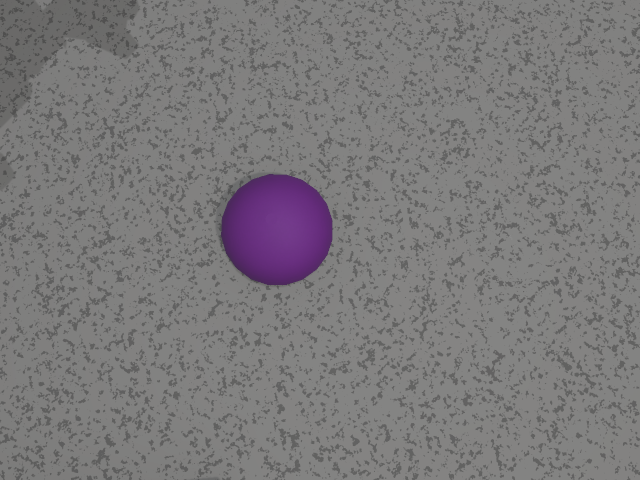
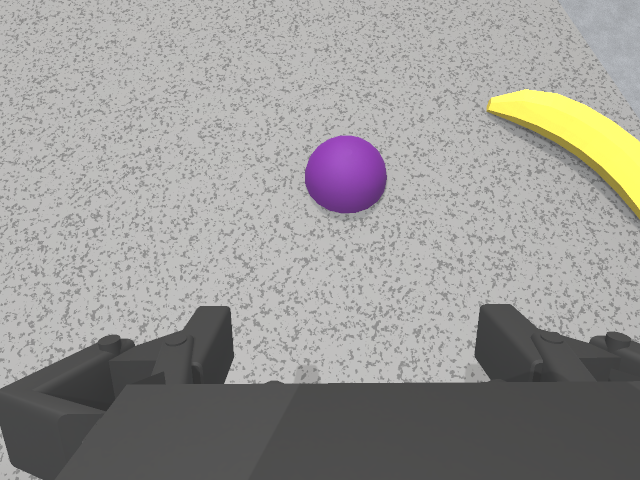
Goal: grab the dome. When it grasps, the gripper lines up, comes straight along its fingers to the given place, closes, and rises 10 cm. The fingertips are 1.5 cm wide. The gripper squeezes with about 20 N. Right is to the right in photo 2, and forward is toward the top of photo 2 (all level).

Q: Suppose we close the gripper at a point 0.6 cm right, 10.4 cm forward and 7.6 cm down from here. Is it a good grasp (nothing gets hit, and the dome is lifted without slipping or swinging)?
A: No.
